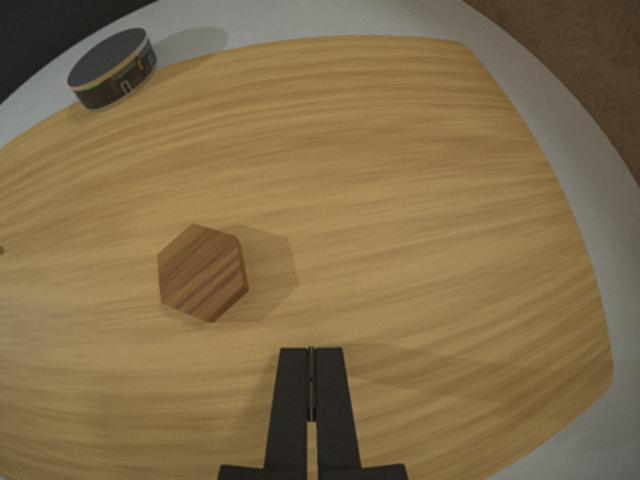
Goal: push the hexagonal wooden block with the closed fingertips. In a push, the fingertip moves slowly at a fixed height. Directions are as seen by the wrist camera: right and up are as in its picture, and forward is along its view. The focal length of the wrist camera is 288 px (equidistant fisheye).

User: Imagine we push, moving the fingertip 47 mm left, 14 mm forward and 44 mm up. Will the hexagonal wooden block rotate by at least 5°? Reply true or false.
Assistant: true

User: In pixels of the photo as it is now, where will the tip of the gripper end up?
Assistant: [218, 256]

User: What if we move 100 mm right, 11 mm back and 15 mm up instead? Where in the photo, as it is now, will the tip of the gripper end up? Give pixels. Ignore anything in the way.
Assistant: [517, 317]
